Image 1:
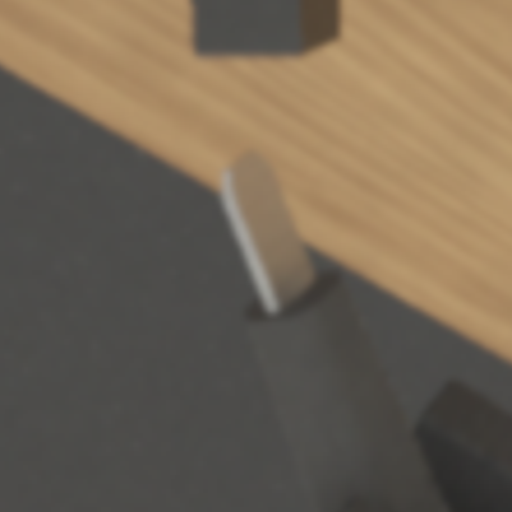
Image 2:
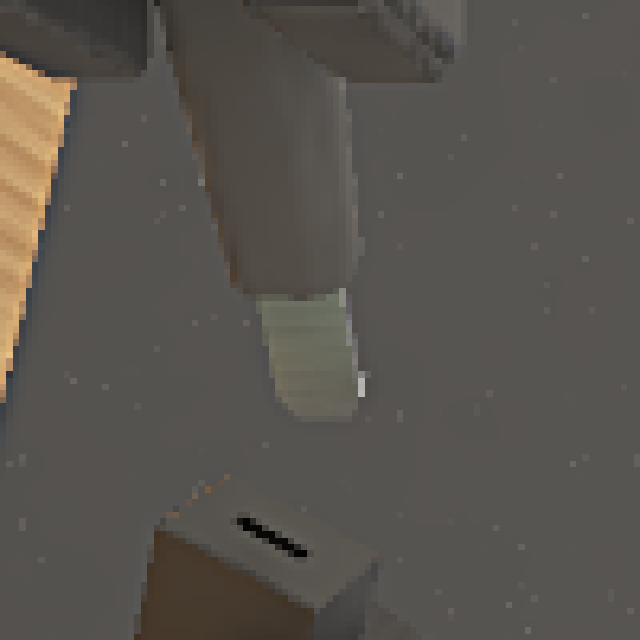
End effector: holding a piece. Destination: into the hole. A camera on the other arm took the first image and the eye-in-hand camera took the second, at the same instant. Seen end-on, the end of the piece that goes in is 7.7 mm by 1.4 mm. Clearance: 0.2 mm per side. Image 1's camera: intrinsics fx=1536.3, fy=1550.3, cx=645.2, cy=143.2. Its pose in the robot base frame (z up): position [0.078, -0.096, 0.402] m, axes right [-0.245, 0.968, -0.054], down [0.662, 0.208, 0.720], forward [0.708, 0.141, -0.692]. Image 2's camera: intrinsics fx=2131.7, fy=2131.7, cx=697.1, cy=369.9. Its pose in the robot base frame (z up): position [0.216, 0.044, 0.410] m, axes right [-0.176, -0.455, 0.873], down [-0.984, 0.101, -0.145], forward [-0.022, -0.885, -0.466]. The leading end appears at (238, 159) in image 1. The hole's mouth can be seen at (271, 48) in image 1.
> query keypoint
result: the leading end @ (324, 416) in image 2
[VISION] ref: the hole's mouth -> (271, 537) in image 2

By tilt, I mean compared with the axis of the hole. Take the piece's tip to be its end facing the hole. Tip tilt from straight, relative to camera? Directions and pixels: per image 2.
8° away from the camera.

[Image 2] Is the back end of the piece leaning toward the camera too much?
Yes

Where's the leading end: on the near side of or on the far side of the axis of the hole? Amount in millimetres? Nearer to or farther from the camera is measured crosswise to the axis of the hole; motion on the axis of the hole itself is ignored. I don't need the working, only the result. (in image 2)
3.5 mm to the far side

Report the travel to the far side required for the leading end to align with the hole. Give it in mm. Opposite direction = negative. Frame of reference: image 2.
-3.5

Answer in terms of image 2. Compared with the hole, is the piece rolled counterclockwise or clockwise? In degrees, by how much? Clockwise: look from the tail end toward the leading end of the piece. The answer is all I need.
22° counterclockwise

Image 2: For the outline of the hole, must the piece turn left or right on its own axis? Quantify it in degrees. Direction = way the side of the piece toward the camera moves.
22° left

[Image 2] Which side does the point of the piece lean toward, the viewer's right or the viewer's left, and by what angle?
The viewer's right, 18°

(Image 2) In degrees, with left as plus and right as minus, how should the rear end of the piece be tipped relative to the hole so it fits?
-18°

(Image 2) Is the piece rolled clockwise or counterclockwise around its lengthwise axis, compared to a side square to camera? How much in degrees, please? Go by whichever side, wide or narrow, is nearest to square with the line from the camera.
Unclear from this view: somewhere between 45° clockwise and 14° clockwise. A closer look or another angle would help.
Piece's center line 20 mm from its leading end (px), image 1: (300, 312)
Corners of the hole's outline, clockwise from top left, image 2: (231, 522), (242, 514), (311, 552), (301, 560)
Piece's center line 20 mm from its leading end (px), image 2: (292, 242)
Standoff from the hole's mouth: 12.4 mm
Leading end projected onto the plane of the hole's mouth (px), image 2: (300, 520)
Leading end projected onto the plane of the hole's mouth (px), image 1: (233, 49)

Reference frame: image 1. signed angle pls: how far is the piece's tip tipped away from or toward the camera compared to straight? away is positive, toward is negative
-8°

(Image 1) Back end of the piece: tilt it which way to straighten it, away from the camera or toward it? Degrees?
Toward the camera, 8°
